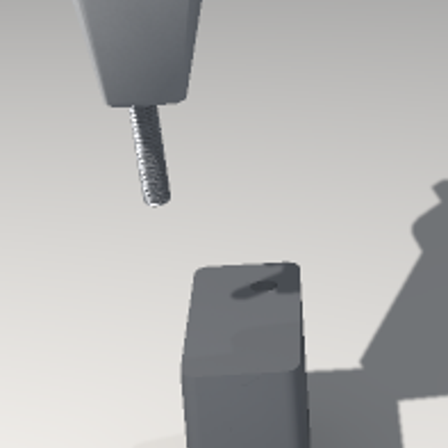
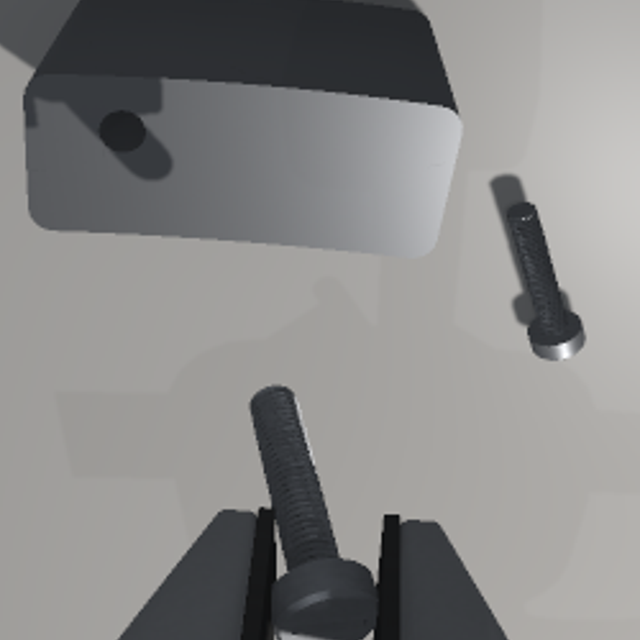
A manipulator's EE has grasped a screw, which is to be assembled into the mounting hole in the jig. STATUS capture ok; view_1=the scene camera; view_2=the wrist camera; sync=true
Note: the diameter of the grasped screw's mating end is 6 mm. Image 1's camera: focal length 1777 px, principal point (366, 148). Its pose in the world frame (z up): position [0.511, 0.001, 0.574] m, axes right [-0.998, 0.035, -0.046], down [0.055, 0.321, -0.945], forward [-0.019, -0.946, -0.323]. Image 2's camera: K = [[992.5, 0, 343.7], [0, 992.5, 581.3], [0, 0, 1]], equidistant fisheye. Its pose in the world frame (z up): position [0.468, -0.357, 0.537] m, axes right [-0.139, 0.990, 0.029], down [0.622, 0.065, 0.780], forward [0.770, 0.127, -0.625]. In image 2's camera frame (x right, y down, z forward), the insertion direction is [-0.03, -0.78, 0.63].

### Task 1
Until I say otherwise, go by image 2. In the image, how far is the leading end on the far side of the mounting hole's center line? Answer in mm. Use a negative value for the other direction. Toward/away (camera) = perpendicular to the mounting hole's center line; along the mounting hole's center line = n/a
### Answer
18
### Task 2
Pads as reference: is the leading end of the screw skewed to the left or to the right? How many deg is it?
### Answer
left, 15°
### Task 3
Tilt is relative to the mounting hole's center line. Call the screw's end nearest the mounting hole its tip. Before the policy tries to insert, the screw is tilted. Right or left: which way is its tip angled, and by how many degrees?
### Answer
Left, 11 degrees
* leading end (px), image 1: (157, 199)
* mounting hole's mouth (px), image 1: (263, 285)
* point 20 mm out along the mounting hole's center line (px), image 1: (258, 203)
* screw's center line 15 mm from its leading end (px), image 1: (147, 137)
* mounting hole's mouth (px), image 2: (122, 131)
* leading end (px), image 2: (272, 401)
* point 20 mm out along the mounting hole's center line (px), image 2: (97, 203)
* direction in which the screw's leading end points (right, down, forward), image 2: [-0.22, -0.80, 0.56]
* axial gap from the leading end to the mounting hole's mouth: 31 mm
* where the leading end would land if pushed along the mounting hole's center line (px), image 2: (277, 265)
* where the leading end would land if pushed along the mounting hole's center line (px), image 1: (169, 333)
